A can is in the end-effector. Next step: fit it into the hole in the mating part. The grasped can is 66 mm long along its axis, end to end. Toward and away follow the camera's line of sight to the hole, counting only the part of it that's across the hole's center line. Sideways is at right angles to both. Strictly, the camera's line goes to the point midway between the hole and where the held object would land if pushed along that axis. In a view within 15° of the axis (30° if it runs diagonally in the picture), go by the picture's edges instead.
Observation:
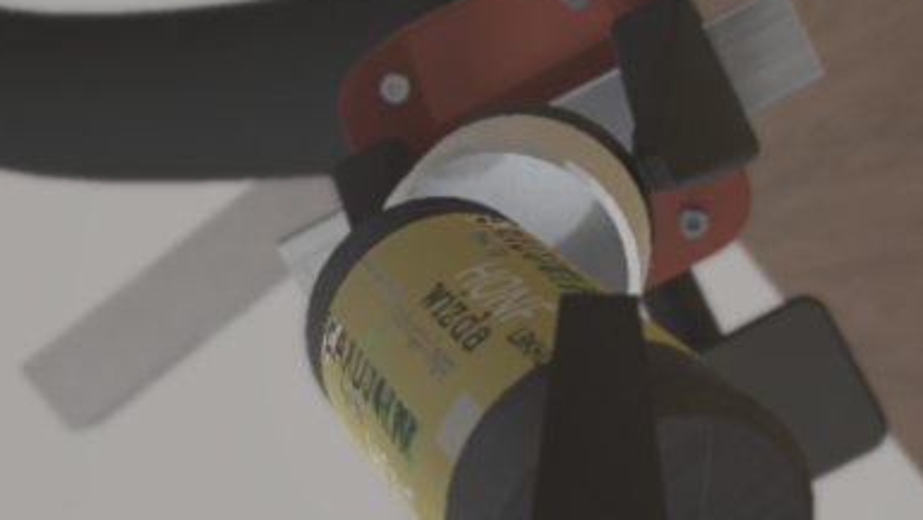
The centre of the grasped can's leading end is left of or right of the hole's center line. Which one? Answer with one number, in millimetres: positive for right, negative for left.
-5.4

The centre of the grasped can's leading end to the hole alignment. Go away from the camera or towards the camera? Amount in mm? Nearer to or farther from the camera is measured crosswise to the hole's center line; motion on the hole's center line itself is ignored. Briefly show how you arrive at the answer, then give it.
Leading end at [427, 316], hole at [503, 276]
Gap along the axis ≈ 12.7 mm
Pushed straight in, it lands at [448, 283]
Its miss has a component of 34.5 px away from the camera
Scale that way ≈ 7.48 px/mm
Offset = 34.5 / 7.48 = 4.6 mm
Final answer: 4.6 mm towards

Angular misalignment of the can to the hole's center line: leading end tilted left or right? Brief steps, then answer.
Leading end at [427, 316]
30 mm back along its center line: [516, 407]
If it were straight, that would be at [363, 413]
The difference has a component of 127.8 px right
At about 9.93 px/mm, that's 127.8 / 9.93 = 12.9 mm
Its back end leans asin(12.9 / 30) = 25° that way, so its leading end points left
Final answer: left
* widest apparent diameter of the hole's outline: 252 px
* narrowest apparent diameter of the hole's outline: 235 px
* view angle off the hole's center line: 20 degrees
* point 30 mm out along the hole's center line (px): [456, 360]
